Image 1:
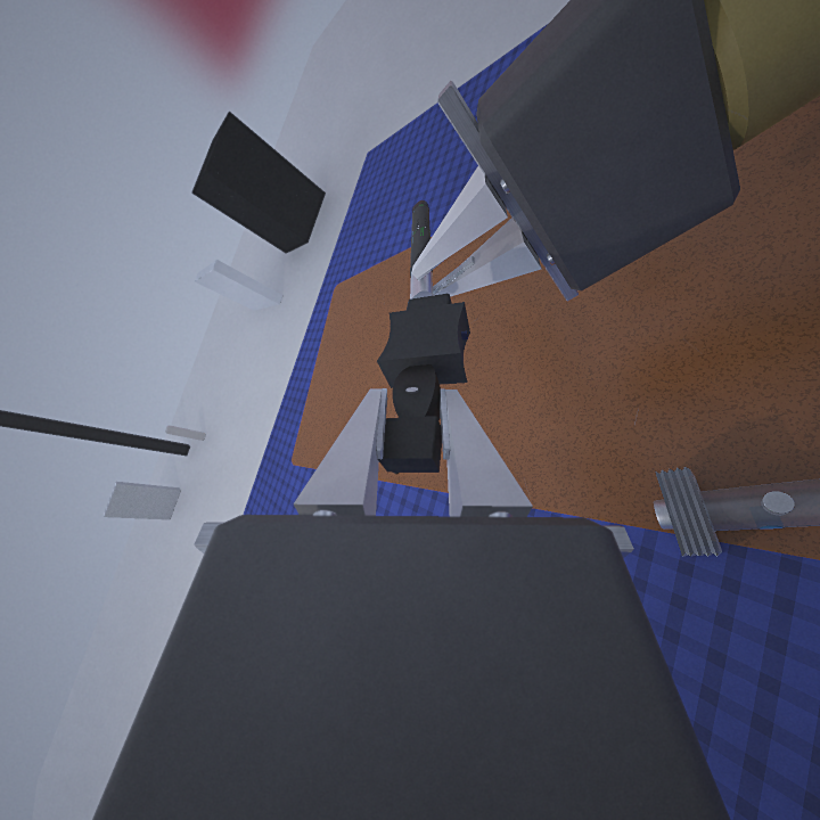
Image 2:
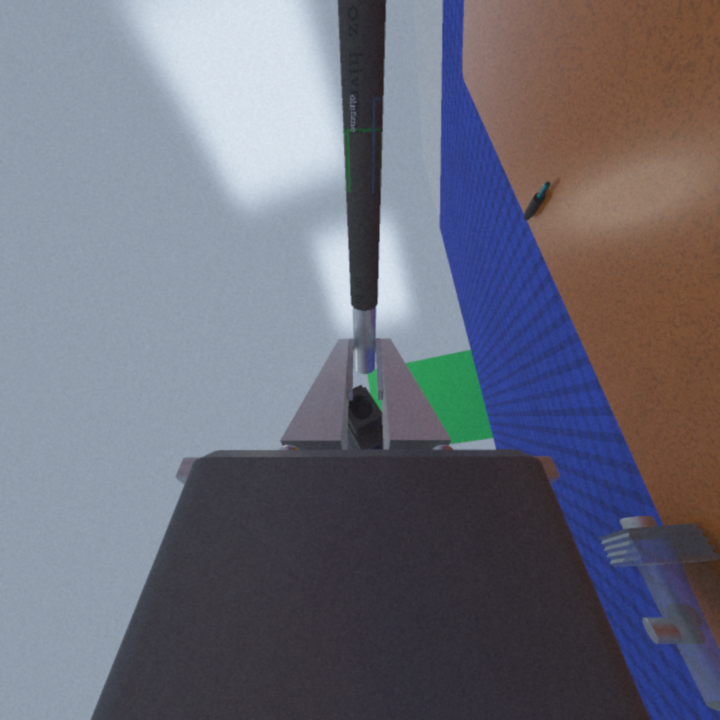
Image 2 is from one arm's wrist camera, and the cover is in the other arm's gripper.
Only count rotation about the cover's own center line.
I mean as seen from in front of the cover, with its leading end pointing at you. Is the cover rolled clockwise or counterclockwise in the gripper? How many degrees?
clockwise, 16°
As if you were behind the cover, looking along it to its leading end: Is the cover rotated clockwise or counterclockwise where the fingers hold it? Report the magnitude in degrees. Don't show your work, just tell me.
counterclockwise, 16°
